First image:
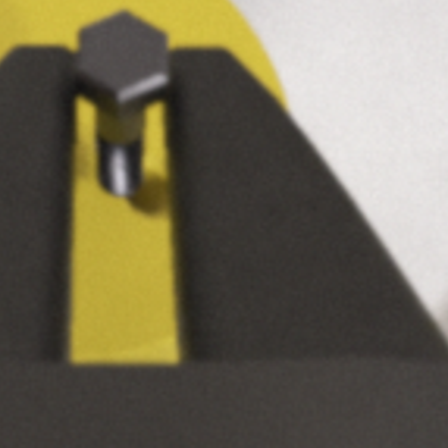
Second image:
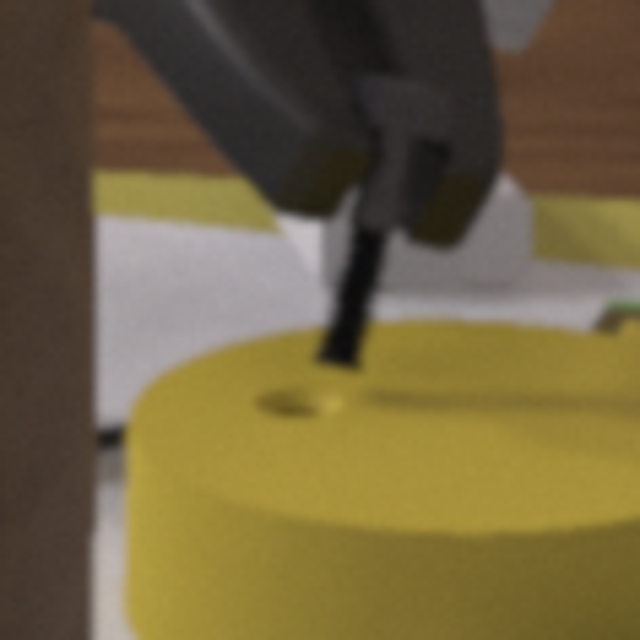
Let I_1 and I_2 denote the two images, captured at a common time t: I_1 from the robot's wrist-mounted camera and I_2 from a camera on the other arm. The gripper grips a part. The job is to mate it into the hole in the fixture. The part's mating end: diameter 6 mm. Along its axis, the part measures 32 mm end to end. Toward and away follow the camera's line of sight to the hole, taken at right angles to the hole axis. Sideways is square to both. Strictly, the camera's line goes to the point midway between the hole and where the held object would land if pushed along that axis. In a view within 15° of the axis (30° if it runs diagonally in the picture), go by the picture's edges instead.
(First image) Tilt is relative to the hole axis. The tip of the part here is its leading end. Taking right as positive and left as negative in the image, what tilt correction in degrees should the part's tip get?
-11.5°

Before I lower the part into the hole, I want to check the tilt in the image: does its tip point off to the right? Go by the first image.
Yes

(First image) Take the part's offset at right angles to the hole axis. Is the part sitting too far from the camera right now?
No

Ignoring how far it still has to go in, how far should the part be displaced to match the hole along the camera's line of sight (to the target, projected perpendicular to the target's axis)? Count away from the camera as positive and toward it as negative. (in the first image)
+3.3 mm

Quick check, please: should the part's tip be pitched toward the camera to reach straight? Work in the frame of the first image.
Yes

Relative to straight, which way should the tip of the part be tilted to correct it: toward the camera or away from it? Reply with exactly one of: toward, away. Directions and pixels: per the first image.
toward

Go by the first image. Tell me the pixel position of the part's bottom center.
(119, 175)

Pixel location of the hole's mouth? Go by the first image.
(150, 185)

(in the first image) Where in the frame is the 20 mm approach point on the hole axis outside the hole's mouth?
(206, 101)

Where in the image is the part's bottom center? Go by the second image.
(336, 367)

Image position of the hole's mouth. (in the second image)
(298, 403)

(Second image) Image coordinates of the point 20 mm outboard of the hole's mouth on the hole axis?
(305, 223)

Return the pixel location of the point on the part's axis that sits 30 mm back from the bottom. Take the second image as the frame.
(405, 99)

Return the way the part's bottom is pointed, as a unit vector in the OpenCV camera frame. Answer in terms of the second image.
[-0.23, 0.96, -0.13]

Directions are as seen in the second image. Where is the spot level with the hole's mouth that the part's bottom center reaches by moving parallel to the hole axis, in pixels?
(335, 393)

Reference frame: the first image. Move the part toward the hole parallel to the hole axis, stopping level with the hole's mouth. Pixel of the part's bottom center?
(112, 187)

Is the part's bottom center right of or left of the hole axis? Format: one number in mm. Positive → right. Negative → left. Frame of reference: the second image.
4.0
